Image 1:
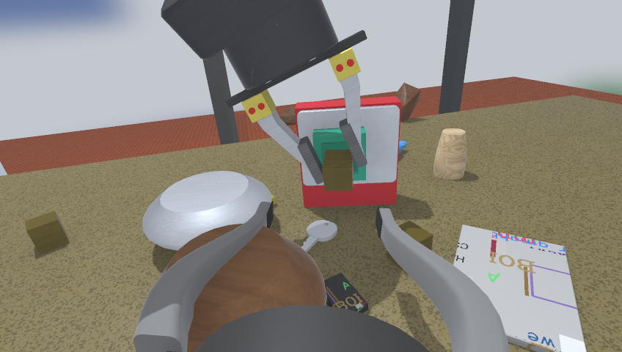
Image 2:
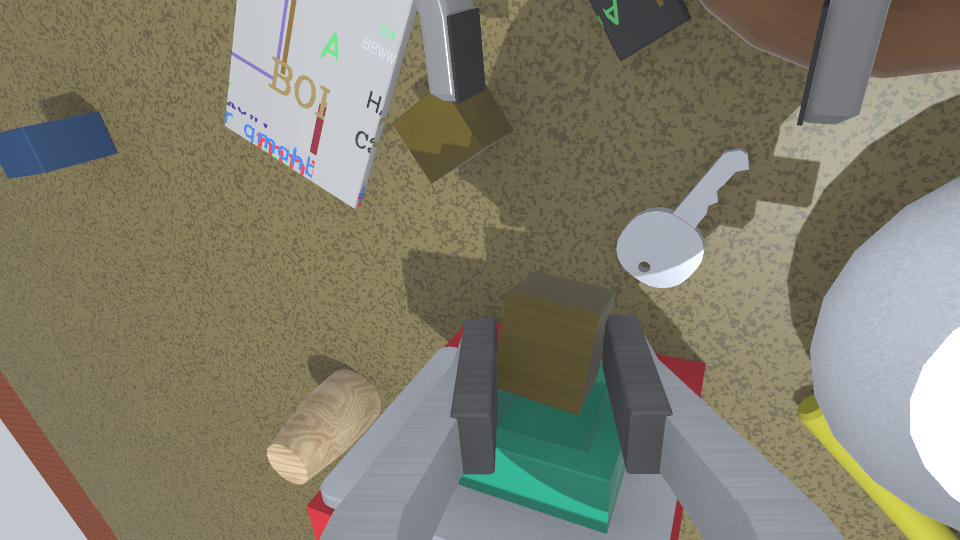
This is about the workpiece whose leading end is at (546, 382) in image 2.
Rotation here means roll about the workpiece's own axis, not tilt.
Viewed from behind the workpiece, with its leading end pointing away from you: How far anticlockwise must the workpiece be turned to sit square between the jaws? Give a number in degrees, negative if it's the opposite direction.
19
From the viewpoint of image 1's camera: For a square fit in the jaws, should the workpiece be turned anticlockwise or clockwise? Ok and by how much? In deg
19 degrees anticlockwise
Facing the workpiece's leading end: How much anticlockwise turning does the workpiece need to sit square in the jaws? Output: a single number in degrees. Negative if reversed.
-19
